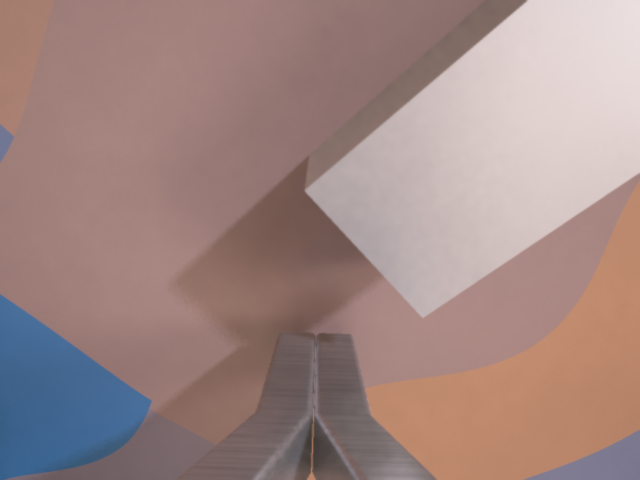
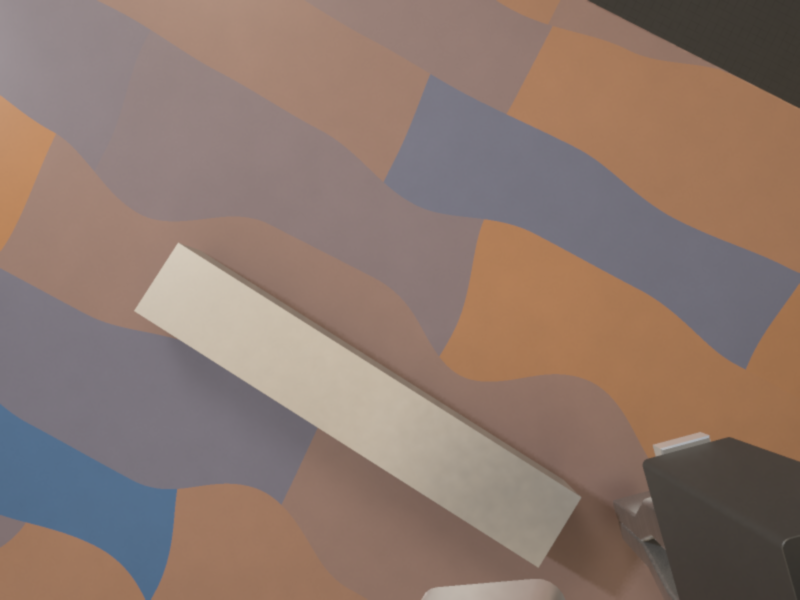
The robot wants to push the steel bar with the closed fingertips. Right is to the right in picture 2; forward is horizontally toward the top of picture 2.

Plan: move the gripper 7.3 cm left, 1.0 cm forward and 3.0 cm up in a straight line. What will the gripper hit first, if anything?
The steel bar
